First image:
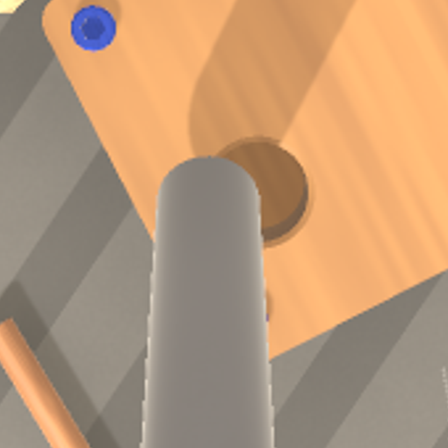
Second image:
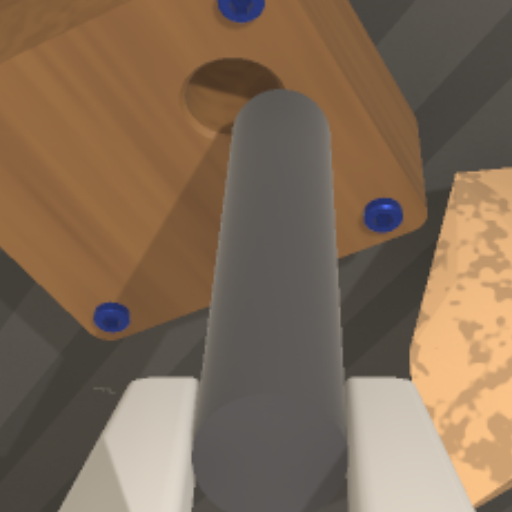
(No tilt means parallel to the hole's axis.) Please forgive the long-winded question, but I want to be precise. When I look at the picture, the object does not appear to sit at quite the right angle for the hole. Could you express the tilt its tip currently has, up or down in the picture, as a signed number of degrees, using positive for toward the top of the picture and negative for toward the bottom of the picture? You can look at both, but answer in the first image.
+22°

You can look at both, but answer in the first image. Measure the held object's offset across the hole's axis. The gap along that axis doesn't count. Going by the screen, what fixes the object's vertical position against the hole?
Bring it higher

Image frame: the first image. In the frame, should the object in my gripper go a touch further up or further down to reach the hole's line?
up

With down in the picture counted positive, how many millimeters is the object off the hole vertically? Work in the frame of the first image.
1 mm

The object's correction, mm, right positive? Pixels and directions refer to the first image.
6 mm

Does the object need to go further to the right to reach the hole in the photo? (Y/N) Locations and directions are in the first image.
Y

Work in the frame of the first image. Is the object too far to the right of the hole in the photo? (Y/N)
N
